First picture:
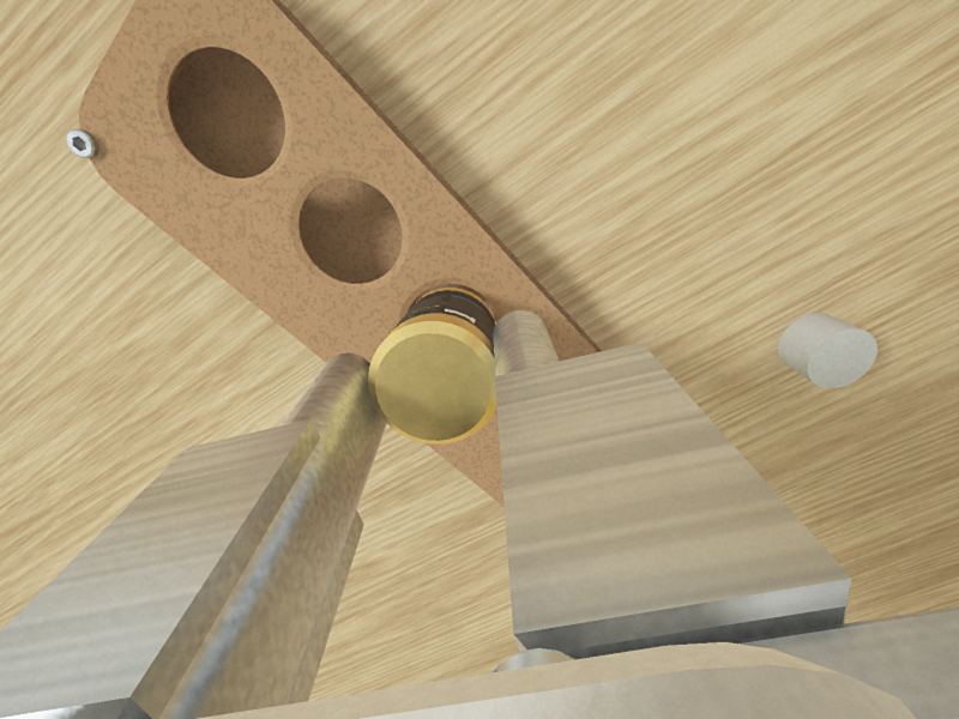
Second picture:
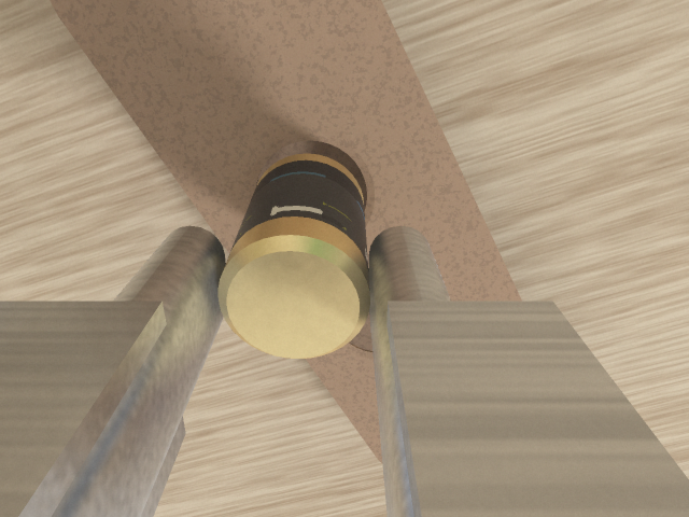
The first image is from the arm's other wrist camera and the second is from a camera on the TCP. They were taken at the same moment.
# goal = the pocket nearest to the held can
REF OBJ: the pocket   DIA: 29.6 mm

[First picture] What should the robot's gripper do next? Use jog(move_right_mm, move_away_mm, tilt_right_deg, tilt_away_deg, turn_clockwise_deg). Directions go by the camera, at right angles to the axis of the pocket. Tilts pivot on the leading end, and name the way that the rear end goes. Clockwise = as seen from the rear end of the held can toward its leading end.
jog(-0.1, 0.6, 2, 6, 0)
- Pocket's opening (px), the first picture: (451, 330)
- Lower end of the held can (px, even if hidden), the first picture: (451, 332)
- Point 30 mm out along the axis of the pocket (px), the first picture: (444, 373)
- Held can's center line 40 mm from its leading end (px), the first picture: (436, 380)
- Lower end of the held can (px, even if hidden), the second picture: (309, 203)
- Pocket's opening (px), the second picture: (311, 197)
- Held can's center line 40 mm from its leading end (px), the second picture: (295, 292)
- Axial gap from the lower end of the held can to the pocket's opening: 3.1 mm
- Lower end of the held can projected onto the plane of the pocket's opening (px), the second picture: (310, 199)
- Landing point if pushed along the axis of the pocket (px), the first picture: (452, 328)
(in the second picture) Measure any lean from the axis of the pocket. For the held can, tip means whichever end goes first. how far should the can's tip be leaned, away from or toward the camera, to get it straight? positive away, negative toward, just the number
+6°
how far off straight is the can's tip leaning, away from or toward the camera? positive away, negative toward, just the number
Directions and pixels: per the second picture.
-6°
